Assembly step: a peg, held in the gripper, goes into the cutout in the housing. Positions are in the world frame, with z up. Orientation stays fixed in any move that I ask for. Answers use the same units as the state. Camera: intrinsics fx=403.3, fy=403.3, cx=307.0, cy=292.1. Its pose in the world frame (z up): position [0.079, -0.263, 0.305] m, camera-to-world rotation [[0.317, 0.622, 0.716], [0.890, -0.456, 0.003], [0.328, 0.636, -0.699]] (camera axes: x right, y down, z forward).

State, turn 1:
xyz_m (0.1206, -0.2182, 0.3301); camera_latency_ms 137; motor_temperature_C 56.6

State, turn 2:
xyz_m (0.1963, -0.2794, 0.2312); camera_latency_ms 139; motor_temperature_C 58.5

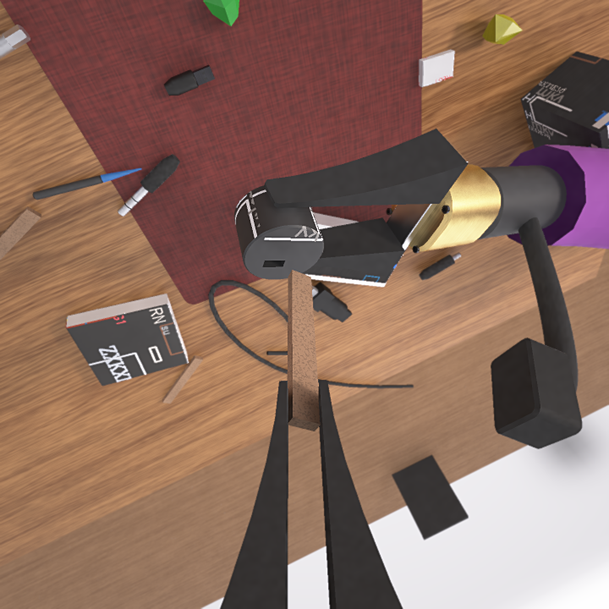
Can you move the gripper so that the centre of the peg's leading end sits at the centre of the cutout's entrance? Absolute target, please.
(0.1937, -0.2877, 0.2174)
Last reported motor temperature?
58.5 C
